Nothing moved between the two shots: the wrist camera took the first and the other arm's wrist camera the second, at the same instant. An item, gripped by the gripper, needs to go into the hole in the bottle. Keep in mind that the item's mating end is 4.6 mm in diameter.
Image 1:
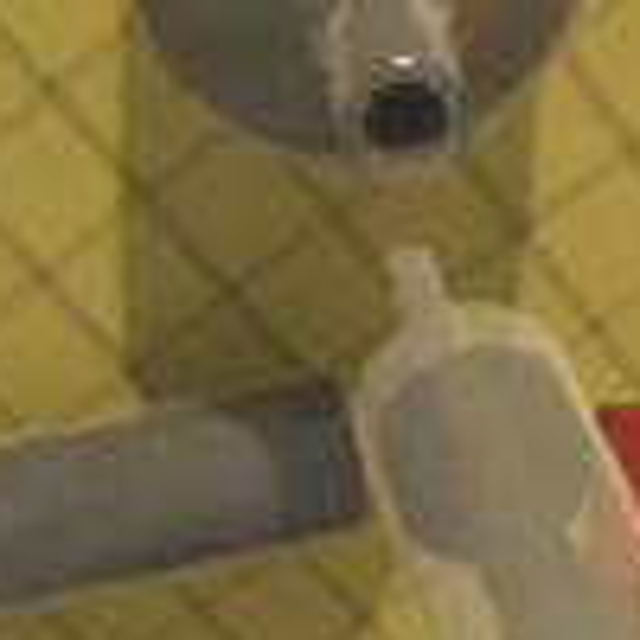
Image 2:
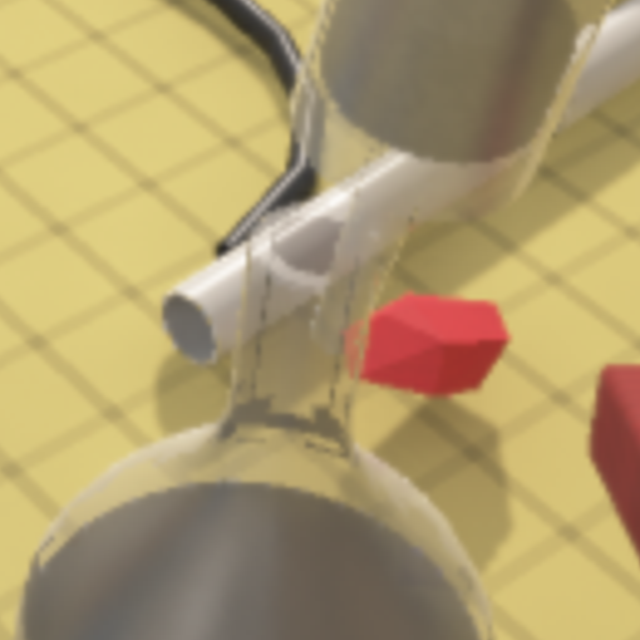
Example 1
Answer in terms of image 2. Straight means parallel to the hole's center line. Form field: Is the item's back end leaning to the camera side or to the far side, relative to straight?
The back end leans 4° to the camera side.
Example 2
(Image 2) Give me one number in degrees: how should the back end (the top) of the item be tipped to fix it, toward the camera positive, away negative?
-4°
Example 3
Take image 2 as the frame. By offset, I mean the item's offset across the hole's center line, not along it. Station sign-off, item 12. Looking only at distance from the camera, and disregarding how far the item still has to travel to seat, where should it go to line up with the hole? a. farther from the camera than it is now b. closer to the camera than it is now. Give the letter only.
a
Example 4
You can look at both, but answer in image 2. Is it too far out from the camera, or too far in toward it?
Too far in toward the camera, 11 mm.
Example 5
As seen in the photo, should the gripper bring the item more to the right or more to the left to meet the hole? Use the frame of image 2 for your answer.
It should bring it more to the left.
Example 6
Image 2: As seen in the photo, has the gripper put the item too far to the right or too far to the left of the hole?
It has put it too far to the right.
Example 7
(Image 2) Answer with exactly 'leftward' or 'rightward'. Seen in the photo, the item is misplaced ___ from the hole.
rightward
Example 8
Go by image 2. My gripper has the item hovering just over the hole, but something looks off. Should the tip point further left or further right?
Further right.
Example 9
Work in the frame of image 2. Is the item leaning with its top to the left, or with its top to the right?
Top to the right
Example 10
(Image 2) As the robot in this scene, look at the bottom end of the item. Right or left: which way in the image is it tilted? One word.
left
